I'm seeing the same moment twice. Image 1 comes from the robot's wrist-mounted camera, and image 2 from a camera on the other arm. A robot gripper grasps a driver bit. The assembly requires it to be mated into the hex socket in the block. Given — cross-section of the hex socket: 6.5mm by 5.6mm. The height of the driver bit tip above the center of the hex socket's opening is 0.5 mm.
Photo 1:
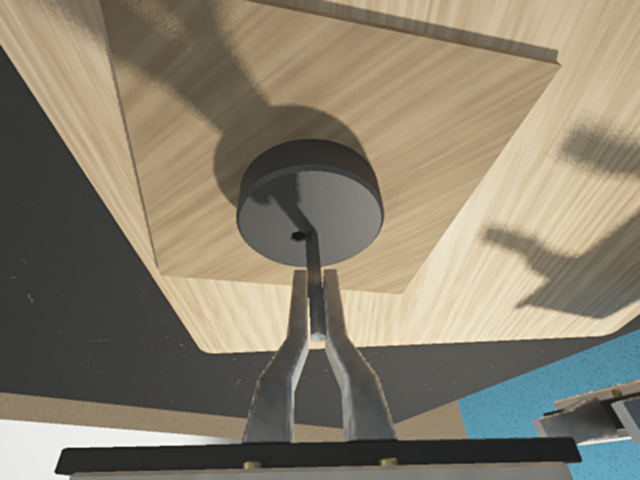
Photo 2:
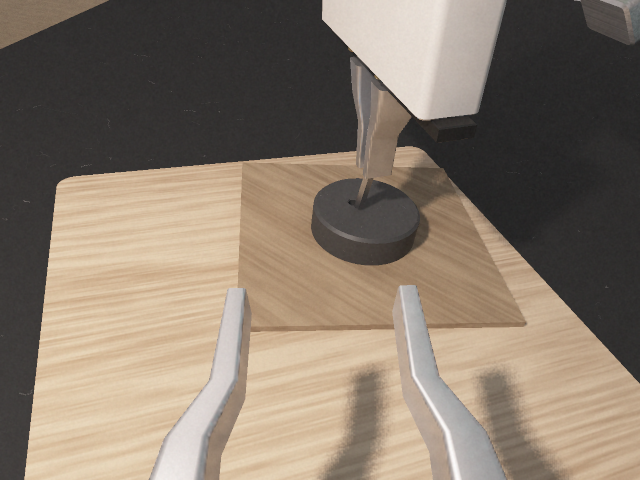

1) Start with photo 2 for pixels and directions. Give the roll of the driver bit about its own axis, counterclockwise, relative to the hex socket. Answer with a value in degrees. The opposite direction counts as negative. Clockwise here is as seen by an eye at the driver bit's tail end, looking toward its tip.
11

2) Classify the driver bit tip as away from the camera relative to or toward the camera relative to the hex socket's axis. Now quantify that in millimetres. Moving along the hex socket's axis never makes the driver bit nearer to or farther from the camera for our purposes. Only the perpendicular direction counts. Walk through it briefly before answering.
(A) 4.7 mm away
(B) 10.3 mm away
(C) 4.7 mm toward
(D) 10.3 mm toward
Photo 2: tip at (358, 206), hex socket at (353, 202)
Photo 1: tip at (311, 235), hex socket at (298, 236)
Let g be the gap along the axis, d the offset away from photo 2's camera, and s the offset to the right in photo 2
s ≈ 3.3 mm
In photo 2 it looks -2.3 mm out along the axis: 0.82 g + 0.57 d = -2.3
In photo 1 it looks 5.6 mm across the axis (right is positive): -0.91 d + 0.41 s = 5.6
Solving: g = 0.4 mm, d = -4.7 mm
=> C

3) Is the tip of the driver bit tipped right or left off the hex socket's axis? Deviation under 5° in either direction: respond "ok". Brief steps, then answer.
Tip at (358, 206)
10 mm back along its center line: (363, 192)
If it were straight, that would be at (361, 192)
The difference has a component of 2.1 px right
At about 1.81 px/mm, that's 2.1 / 1.81 = 1.2 mm
Its tail end leans asin(1.2 / 10) = 7° that way, so its tip points left
=> Left

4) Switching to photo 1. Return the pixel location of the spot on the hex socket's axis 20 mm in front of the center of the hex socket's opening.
(298, 275)

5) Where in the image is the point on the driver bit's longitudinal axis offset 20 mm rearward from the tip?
(313, 270)

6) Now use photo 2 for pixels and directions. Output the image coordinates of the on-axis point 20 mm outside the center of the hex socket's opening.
(358, 172)

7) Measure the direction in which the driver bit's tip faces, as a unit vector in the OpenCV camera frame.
[-0.22, 0.76, 0.62]

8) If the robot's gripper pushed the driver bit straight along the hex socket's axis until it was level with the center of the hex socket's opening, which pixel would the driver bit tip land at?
(358, 207)

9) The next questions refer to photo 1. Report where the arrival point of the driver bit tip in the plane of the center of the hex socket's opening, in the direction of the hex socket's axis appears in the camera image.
(311, 234)

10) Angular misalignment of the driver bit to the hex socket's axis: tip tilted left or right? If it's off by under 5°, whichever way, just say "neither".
neither

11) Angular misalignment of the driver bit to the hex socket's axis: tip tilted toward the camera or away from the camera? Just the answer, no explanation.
Away

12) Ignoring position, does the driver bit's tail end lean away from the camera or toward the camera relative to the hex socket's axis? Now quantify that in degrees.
7° toward
